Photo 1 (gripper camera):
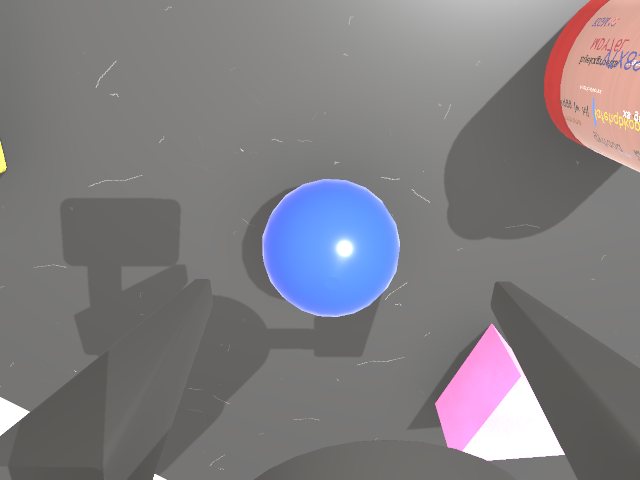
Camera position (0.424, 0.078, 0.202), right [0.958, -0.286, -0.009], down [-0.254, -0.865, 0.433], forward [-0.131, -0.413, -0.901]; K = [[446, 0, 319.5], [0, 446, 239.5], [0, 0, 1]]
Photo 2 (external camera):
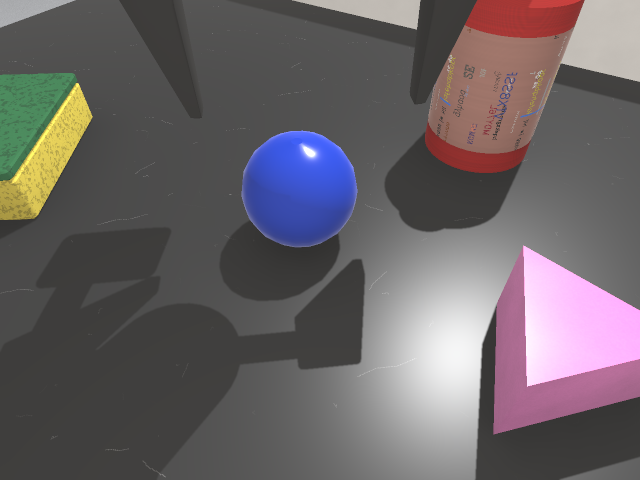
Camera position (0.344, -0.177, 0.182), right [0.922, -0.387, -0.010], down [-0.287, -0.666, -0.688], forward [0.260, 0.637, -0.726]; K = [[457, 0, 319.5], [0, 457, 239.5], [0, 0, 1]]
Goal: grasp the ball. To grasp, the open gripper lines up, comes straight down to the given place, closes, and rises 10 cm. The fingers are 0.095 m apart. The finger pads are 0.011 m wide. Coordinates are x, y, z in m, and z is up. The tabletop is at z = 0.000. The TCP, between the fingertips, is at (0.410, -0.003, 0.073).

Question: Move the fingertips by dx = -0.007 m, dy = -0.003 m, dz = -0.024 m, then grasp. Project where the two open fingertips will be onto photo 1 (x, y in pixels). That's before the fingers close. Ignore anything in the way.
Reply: (210, 268) and (453, 270)

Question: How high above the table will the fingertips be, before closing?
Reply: 0.050 m

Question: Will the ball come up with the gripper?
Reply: No
